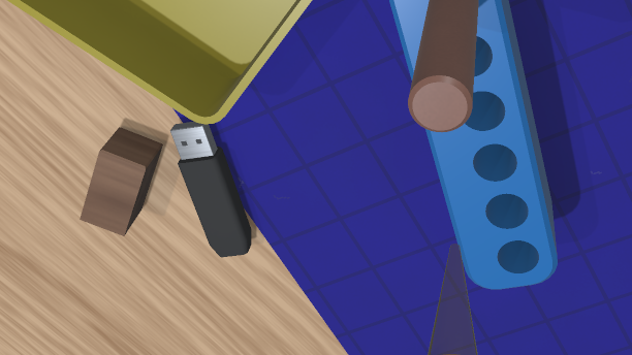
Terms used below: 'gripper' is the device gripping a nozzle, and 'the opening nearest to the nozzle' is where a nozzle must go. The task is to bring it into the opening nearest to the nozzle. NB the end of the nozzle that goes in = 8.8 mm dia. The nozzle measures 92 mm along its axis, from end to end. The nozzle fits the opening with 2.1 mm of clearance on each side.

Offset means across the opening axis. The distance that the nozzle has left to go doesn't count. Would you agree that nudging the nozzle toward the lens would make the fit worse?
Yes
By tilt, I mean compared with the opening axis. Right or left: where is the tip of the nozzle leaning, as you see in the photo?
left
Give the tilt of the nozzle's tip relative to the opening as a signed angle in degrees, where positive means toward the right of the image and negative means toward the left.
-2°
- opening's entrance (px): [468, 56]
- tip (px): [455, 247]
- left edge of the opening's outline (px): [445, 54]
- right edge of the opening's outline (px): [492, 57]
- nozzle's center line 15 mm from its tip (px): [453, 306]
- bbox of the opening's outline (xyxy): [445, 34, 492, 77]
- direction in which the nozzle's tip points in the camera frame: [0.04, -0.48, 0.88]
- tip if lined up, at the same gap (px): [453, 258]
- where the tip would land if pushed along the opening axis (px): [470, 48]
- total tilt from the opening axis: 3°
